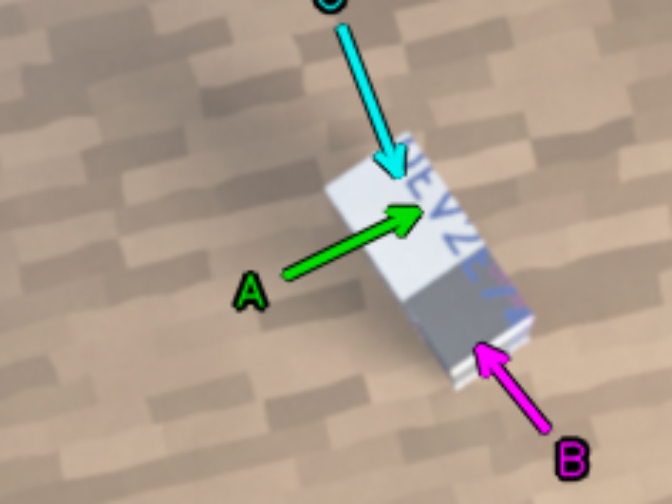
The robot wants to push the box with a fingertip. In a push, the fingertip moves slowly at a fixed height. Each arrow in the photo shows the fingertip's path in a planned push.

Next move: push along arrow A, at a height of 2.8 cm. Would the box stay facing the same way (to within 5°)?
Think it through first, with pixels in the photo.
The push goes from (287, 275) to (415, 212).
In the photo, it goes mostly right.
The center of mass is at (433, 269).
The push's line passes above the center of mass.
Pushing right, above the center of mass, turns it clockwise.
Answer: No.
